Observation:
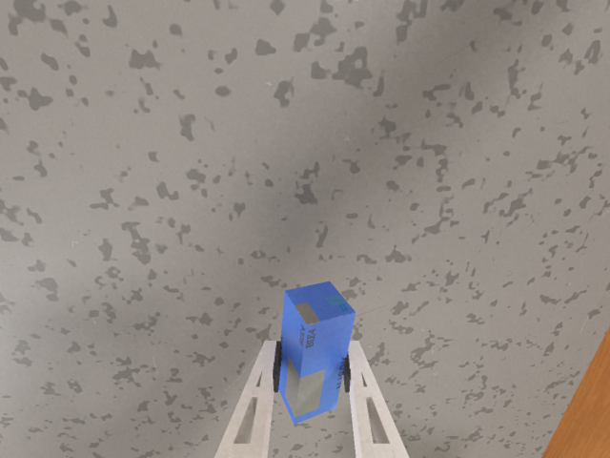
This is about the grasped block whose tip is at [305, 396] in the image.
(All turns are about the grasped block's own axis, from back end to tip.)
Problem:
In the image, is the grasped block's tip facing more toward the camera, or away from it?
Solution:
Away
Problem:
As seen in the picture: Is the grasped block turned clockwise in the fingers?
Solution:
No
